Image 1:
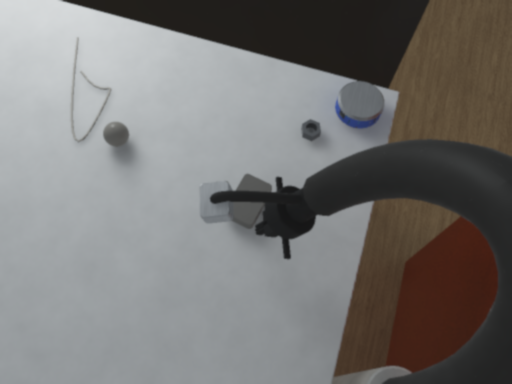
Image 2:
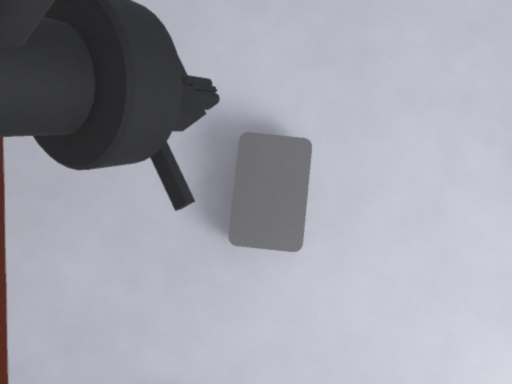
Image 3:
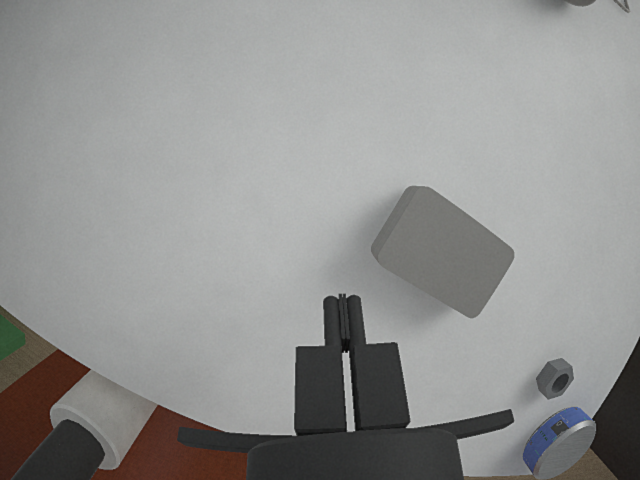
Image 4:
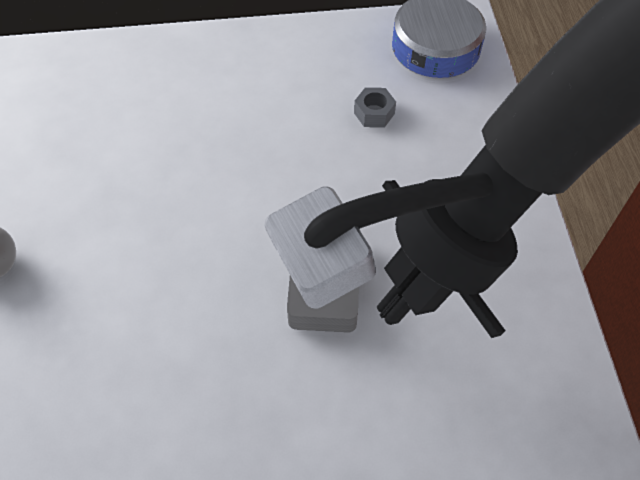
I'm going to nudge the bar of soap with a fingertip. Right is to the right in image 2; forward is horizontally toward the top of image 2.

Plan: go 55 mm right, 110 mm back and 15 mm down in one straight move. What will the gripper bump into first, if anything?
Nothing
